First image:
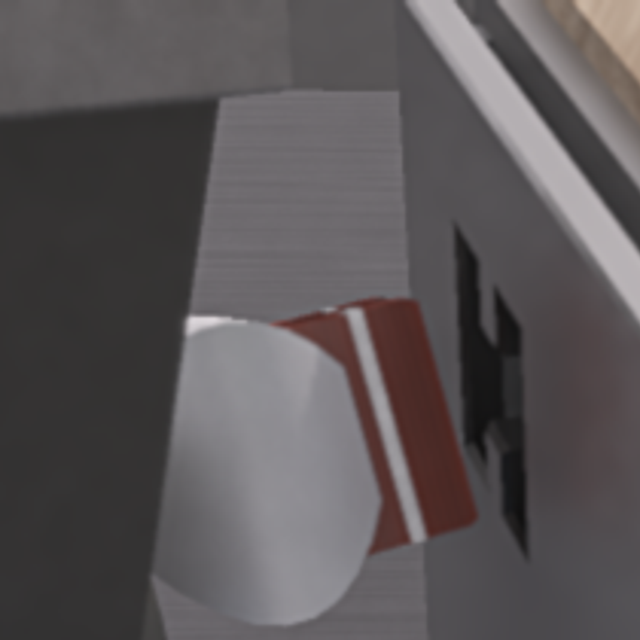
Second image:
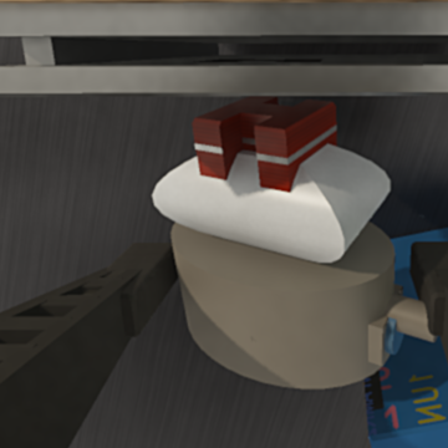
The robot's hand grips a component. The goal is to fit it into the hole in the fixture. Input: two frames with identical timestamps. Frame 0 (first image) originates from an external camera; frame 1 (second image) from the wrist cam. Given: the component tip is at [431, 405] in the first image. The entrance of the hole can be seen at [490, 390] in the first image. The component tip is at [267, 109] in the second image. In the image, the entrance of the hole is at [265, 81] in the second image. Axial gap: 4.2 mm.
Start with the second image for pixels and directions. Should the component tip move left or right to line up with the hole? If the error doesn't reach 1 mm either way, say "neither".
neither
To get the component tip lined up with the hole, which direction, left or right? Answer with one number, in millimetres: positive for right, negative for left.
0
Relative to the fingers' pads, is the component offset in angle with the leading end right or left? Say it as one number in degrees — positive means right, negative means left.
-1
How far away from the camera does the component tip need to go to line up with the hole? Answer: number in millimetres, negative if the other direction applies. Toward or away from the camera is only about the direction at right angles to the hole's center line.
-1
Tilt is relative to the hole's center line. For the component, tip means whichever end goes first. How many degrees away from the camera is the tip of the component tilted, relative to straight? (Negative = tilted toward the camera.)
-8°
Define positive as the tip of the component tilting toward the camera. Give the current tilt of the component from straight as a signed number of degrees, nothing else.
8
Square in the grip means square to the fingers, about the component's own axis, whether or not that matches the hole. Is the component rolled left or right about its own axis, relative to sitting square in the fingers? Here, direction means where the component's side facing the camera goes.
Left
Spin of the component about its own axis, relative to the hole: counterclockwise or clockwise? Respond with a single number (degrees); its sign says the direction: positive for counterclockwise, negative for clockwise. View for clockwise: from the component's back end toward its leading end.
25
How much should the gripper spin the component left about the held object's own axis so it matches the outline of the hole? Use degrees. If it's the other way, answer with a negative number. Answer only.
-25
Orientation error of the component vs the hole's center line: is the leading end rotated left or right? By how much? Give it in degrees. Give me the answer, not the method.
Left, 2°
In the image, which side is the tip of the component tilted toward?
Left
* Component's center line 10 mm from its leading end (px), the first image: [287, 445]
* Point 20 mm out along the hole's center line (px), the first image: [195, 430]
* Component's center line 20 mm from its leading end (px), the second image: [277, 225]
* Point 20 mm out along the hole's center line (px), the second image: [271, 210]
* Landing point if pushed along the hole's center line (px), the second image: [266, 80]
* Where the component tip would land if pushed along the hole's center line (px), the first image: [491, 397]
